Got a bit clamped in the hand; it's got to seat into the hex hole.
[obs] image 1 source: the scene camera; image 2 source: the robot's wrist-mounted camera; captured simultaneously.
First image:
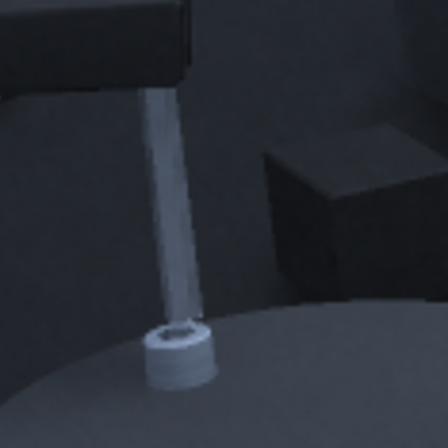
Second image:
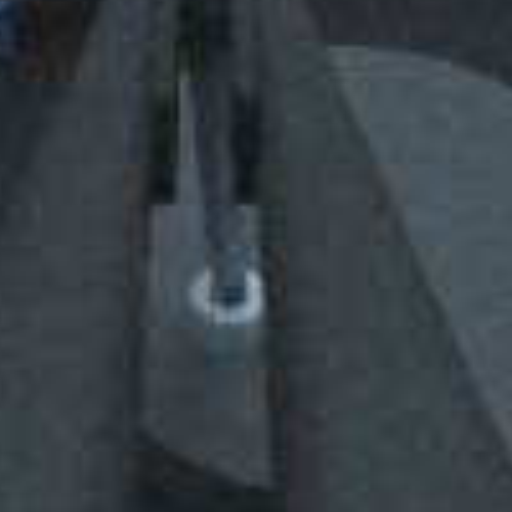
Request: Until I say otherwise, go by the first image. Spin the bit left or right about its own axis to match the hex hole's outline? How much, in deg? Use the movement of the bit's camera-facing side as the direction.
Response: Hard to tell from this view: probably between 17° left and 12° right. I'd look again from closer, or from another side.

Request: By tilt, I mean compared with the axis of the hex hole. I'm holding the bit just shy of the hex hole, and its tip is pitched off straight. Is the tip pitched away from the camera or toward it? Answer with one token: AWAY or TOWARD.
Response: TOWARD

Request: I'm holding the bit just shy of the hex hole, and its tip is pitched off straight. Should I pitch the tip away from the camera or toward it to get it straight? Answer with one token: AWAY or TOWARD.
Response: AWAY

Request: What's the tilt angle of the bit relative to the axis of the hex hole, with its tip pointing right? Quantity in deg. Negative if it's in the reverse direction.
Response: 0

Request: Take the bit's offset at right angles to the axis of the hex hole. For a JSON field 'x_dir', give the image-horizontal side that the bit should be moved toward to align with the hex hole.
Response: left

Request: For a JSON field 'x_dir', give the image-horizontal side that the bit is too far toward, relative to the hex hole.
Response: right

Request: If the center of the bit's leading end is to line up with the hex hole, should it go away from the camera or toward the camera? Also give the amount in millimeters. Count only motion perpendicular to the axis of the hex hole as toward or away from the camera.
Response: away, 0.2 mm
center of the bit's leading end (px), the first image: (184, 319)
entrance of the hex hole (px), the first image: (176, 333)
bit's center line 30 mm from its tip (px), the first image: (158, 104)
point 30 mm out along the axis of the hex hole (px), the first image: (149, 122)
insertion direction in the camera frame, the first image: [0.12, 0.99, 0.07]
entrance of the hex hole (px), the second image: (229, 293)
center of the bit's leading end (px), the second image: (229, 274)
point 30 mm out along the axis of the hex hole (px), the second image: (233, 111)
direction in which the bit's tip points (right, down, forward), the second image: [0.07, 0.80, 0.59]
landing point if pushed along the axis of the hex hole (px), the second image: (229, 284)
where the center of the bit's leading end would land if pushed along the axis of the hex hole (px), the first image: (186, 332)

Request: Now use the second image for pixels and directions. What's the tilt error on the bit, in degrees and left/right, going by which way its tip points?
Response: 4° right

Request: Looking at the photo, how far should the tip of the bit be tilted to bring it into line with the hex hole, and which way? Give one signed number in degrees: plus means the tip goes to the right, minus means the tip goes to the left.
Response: -4°
